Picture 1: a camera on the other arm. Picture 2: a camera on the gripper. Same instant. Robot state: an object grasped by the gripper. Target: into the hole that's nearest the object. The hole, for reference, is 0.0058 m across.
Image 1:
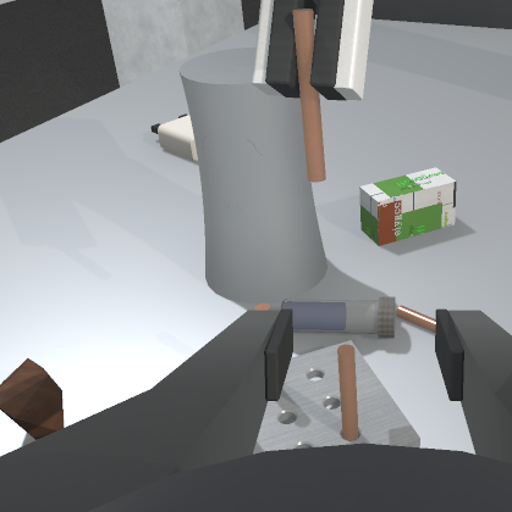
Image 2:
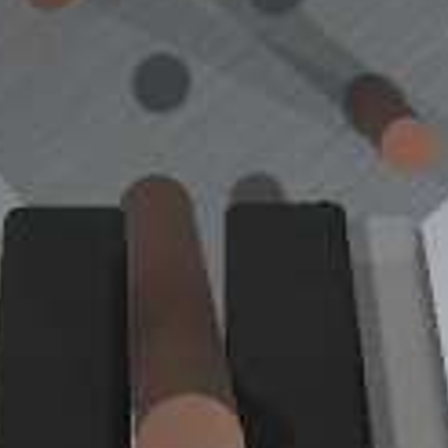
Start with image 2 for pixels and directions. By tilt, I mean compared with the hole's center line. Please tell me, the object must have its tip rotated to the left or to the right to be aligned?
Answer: To the right.
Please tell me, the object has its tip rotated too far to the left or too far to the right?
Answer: Too far to the left.
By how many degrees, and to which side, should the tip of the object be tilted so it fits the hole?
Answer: 2° to the right
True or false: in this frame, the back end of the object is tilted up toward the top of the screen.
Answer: False
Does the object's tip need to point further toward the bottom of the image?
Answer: Yes
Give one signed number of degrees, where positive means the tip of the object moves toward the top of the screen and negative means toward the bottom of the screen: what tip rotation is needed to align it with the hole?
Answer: -5
